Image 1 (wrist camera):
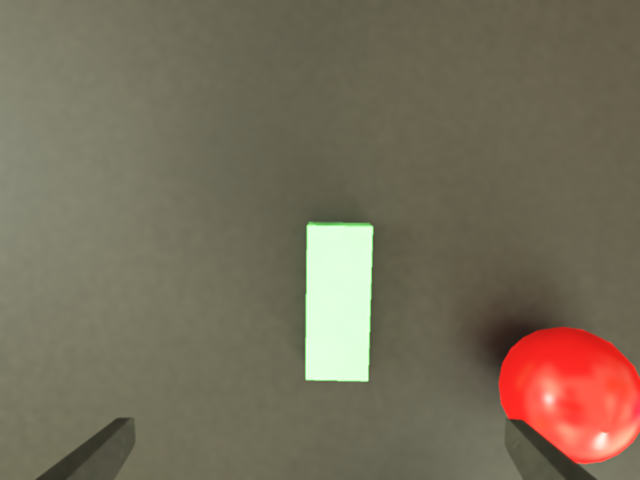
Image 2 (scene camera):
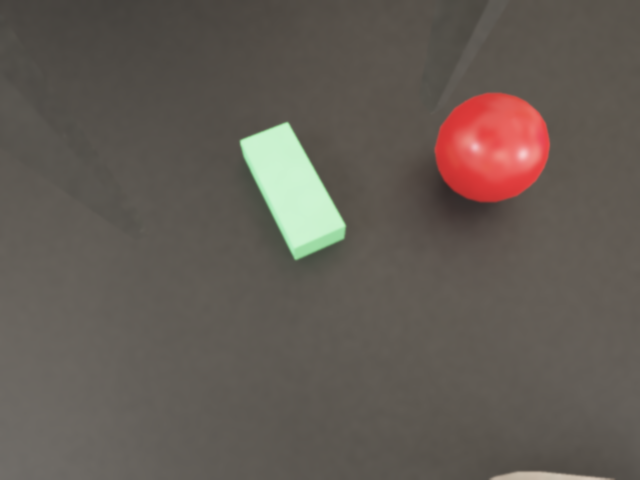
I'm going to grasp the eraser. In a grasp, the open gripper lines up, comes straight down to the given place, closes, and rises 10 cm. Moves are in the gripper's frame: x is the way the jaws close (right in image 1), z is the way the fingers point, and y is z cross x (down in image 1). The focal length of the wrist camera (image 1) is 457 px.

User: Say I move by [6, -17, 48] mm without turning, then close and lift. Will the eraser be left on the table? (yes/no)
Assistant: no

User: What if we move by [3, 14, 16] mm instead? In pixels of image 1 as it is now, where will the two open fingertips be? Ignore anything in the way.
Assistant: [172, 442] and [490, 443]

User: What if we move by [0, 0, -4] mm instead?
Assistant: [128, 438] and [511, 439]
